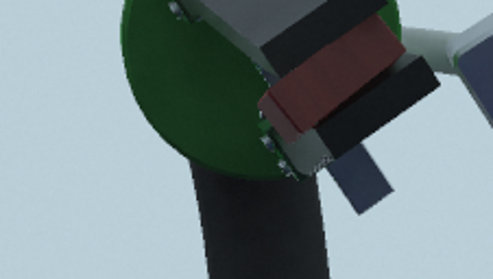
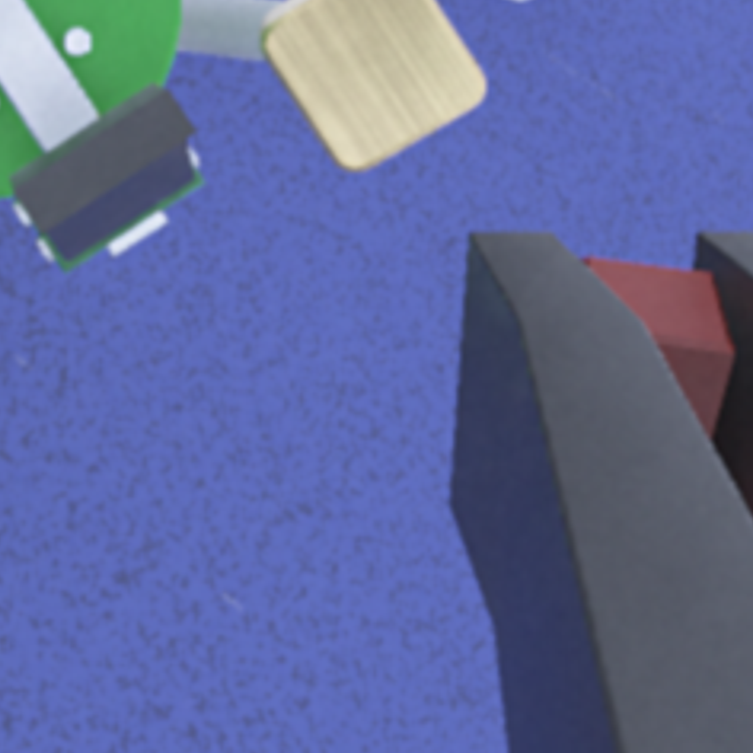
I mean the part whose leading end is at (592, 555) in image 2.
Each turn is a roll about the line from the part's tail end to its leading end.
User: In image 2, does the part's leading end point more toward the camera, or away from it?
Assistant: Away

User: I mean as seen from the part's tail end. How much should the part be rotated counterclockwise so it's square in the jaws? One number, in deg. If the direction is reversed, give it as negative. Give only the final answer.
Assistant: 14

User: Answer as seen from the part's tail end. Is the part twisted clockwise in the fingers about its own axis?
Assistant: Yes
